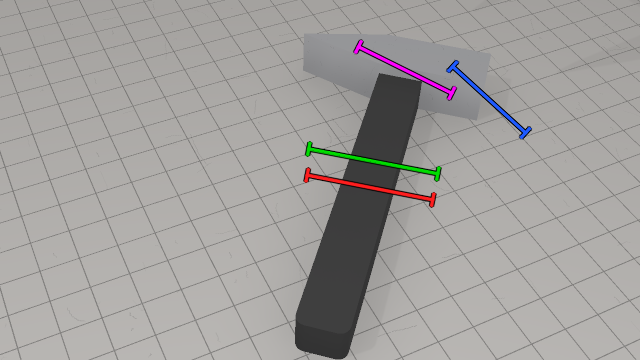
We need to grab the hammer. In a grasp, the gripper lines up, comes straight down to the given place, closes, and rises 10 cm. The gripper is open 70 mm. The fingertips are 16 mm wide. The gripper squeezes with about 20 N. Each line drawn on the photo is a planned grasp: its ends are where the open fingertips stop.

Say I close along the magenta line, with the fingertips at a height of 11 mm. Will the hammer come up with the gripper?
No.
